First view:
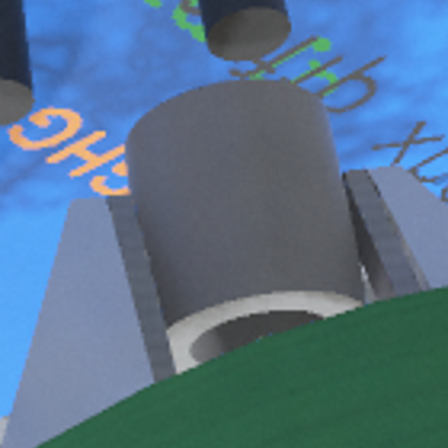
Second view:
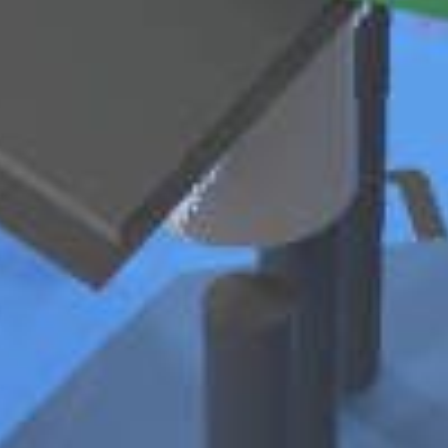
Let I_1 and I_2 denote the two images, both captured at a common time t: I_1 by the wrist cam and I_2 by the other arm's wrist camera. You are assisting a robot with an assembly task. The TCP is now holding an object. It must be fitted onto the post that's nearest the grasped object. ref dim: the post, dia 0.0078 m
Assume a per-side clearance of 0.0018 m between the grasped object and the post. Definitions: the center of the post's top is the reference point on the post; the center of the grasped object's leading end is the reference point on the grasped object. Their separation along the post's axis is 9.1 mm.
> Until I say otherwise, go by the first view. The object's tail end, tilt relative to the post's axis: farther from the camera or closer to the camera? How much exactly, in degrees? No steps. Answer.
3° farther
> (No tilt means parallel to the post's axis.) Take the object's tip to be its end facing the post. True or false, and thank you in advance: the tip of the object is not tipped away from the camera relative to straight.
True
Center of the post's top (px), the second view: (248, 300)
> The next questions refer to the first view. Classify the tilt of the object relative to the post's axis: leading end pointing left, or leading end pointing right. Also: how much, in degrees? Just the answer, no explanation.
1° right
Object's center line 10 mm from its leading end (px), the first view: (243, 234)
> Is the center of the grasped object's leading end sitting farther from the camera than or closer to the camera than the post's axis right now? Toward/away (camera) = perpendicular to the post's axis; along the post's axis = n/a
Farther
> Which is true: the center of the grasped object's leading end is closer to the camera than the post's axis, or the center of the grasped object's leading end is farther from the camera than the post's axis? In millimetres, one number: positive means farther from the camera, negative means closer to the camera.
1
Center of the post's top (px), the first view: (248, 35)
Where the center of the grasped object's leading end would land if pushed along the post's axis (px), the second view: (248, 270)
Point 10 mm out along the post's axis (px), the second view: (248, 207)
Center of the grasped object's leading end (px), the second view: (248, 185)
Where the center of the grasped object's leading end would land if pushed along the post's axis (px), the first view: (209, 52)
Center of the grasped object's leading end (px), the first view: (226, 134)
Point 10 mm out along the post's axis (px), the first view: (269, 125)
